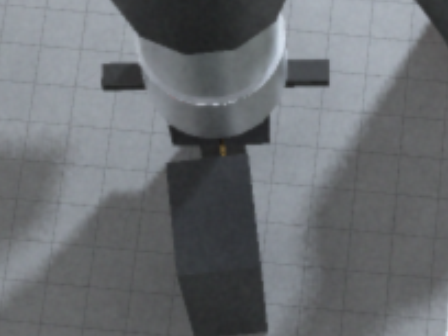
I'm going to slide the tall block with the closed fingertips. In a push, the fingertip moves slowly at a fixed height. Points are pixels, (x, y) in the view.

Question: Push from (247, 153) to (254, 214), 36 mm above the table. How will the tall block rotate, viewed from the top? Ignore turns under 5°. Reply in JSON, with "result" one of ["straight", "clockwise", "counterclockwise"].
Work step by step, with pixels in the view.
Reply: In the view, it goes mostly down.
The center of mass is at (220, 252). Projected to the push's height, it's at (221, 261).
The push's line passes right of the center of mass.
Pushing down, right of the center of mass, turns it clockwise.
Answer: {"result": "clockwise"}
